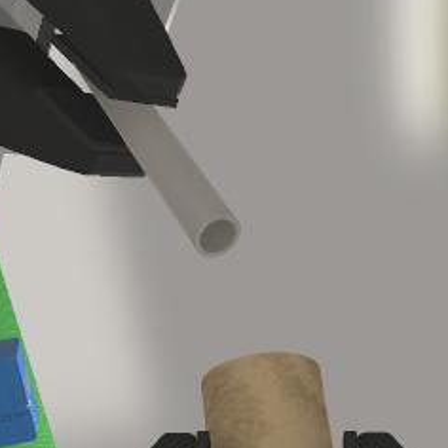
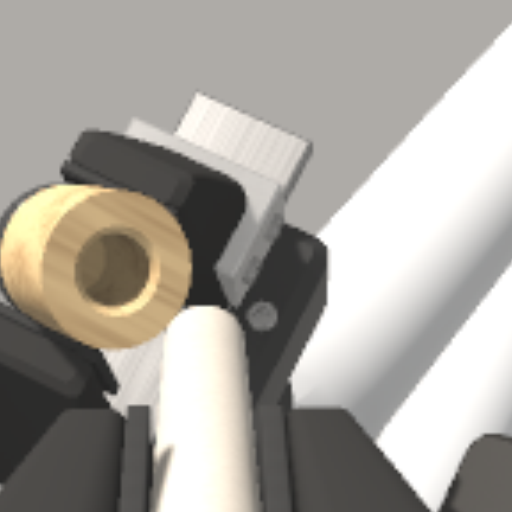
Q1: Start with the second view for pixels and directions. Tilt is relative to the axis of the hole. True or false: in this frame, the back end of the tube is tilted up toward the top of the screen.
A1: False
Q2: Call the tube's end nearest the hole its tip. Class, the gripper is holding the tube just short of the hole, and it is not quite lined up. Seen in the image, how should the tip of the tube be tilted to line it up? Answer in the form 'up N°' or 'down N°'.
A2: down 16°
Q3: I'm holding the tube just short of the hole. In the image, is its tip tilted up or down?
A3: Up
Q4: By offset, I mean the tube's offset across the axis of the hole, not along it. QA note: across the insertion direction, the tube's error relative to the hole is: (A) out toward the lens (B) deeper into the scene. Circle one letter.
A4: B
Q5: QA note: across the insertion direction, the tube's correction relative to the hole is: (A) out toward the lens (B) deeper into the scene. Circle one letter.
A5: A
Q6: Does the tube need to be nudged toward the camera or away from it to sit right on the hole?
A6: Toward it
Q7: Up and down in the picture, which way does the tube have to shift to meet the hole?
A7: Up
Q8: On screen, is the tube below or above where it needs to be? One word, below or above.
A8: below
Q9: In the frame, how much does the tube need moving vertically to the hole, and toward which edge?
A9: 4.7 mm, toward the top edge
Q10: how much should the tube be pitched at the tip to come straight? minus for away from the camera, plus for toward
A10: +19°
